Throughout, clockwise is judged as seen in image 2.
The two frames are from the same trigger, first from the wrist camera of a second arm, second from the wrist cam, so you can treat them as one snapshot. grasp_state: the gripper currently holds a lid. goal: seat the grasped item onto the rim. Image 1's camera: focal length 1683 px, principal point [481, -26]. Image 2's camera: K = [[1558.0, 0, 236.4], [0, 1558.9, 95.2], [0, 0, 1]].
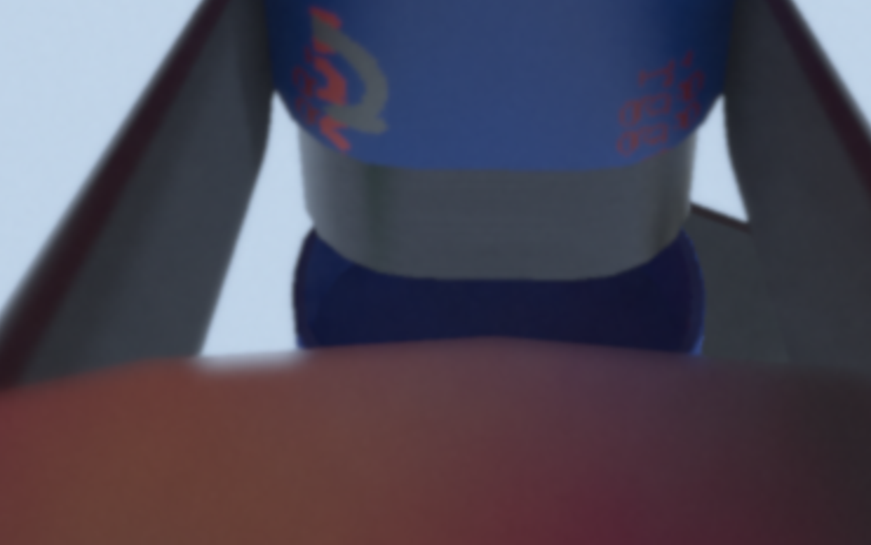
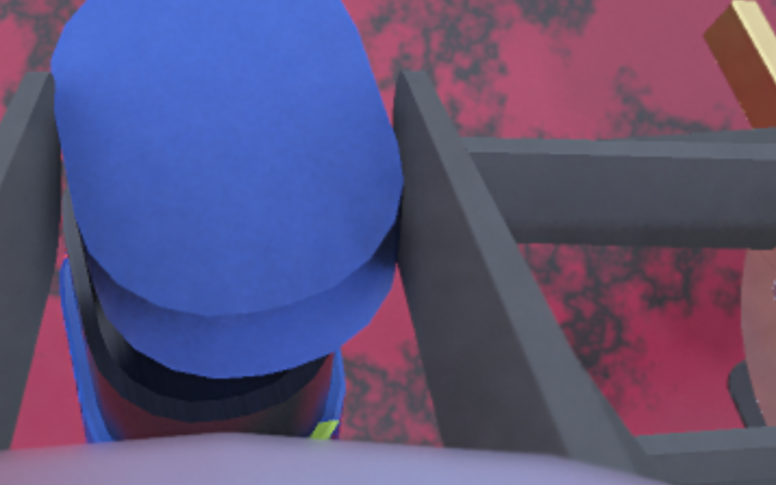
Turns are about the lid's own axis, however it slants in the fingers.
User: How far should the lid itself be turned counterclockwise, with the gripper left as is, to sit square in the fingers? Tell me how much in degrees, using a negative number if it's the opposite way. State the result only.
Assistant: -12.4

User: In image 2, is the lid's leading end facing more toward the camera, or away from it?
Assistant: away
